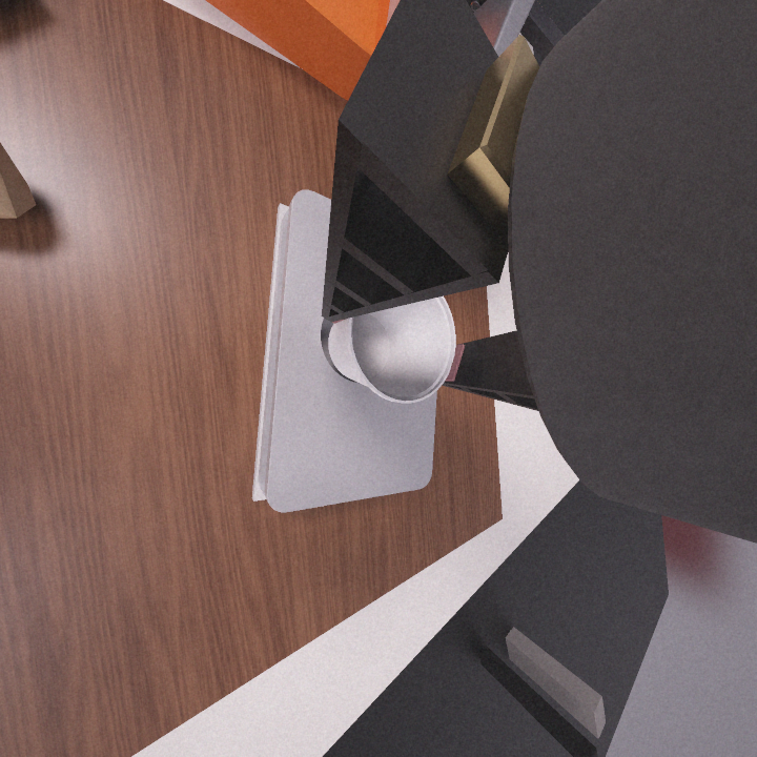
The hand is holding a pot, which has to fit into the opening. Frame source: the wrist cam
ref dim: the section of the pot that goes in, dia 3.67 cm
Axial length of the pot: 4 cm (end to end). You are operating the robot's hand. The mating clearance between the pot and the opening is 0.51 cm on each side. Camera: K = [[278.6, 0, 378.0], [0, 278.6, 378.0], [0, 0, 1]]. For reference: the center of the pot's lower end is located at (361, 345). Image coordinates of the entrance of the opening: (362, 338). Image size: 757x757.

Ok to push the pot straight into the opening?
Yes. It's lined up and straight, so guide it straight in.
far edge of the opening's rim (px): (397, 331)
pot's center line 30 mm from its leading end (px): (395, 338)
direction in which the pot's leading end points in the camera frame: [-0.54, 0.00, 0.84]
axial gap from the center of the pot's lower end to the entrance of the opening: 1.2 mm
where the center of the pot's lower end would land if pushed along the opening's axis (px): (360, 346)
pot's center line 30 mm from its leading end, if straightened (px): (395, 338)
